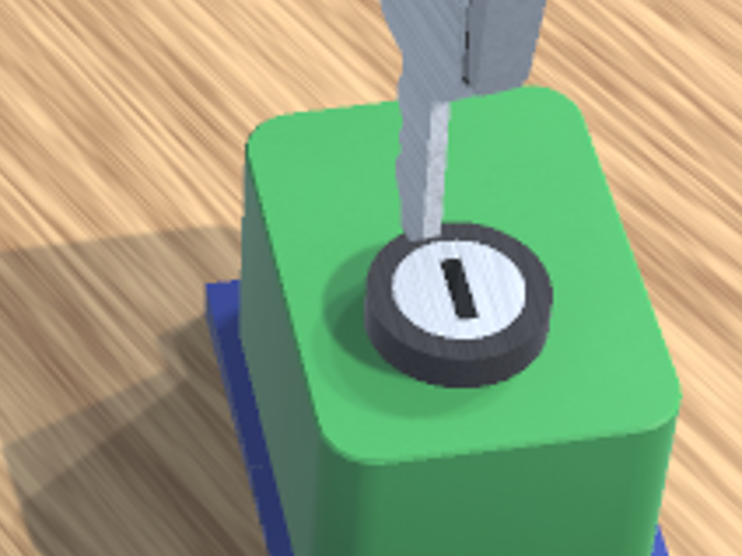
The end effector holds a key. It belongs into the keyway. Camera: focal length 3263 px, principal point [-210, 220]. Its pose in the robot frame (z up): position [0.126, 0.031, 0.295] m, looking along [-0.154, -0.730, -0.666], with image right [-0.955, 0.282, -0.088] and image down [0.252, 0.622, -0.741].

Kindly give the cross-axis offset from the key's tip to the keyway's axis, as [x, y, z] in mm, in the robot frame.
[-11.3, -9.4, 1.1]
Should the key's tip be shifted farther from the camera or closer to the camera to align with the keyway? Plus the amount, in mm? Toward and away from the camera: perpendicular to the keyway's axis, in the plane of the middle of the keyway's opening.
Farther, 13.7 mm
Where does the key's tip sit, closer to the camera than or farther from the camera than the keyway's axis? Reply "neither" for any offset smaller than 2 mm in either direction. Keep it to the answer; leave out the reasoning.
Closer
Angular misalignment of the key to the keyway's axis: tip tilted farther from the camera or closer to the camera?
Closer
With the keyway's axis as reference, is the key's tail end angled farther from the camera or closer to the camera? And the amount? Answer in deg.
Farther, 4.4°
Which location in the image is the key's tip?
[413, 231]
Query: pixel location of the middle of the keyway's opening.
[458, 289]
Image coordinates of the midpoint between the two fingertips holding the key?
[446, 11]
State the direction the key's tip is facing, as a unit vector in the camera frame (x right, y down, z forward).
[0.08, 0.73, 0.68]
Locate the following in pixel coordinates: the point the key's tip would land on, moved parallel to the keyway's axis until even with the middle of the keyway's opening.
[400, 378]
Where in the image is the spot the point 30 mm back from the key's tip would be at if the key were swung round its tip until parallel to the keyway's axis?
[432, 24]
